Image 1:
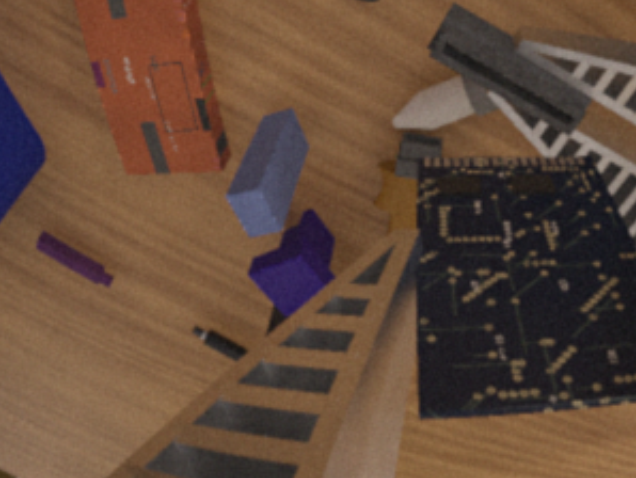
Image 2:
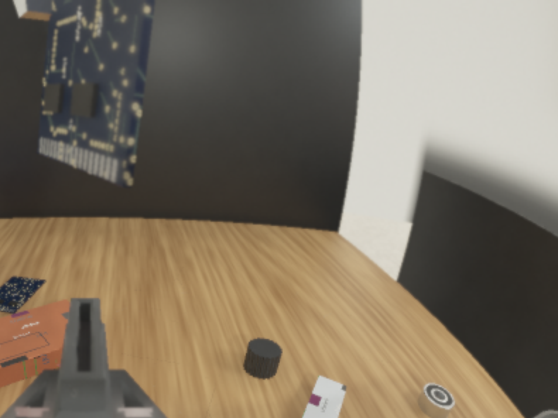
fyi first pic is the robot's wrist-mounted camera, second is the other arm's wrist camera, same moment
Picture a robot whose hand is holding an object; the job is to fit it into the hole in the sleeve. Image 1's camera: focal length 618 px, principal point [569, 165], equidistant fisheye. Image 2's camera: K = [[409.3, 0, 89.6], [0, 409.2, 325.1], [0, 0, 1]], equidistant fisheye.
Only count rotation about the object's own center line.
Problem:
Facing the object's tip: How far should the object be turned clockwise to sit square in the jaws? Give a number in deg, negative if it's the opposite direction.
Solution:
4
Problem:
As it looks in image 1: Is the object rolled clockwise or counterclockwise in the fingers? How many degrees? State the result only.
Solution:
Clockwise, 4°
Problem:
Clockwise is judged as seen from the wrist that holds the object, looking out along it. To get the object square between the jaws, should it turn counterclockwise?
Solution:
Yes
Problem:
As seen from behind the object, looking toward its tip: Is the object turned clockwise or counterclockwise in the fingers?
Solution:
Clockwise
